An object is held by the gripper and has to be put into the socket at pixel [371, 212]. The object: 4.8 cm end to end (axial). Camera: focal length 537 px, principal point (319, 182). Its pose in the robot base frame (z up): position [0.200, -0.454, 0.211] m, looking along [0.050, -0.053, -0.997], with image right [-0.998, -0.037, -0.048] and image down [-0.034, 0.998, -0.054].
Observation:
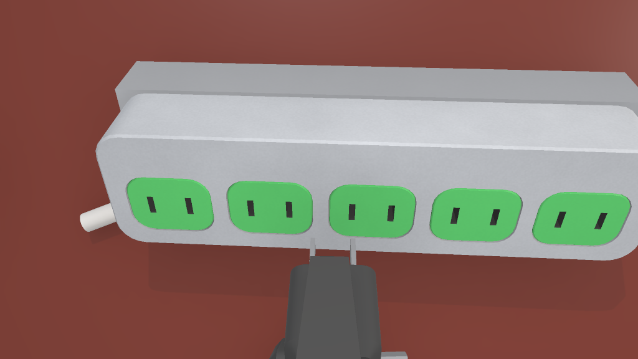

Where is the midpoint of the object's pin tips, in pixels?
(332, 244)
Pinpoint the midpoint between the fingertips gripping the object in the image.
(328, 302)
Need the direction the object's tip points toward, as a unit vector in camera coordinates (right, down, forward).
[0.02, -0.62, 0.79]
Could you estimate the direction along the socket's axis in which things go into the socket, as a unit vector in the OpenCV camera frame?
[0.06, -0.61, 0.79]
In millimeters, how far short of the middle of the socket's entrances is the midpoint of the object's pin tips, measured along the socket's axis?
8.7 mm
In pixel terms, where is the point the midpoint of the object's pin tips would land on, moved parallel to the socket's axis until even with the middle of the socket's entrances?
(333, 226)
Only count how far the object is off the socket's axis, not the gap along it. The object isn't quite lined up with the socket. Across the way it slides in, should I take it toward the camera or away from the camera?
toward
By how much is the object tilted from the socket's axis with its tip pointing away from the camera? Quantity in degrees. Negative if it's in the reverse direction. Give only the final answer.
-1
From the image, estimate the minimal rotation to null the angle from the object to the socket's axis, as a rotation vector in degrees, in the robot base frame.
[1, 2, -1]
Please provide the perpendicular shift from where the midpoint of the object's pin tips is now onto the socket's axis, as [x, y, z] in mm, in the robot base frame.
[-12.2, -5.0, 4.2]
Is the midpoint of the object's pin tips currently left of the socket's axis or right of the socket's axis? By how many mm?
left, 12.3 mm
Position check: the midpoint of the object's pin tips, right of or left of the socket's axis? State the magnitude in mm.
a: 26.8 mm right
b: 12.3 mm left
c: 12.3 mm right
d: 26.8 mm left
b
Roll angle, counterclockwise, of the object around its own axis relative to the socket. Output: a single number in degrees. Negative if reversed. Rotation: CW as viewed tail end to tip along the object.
0
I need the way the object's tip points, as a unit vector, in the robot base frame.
[0.04, -0.66, -0.75]
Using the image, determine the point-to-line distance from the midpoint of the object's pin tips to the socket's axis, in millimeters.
13.8 mm
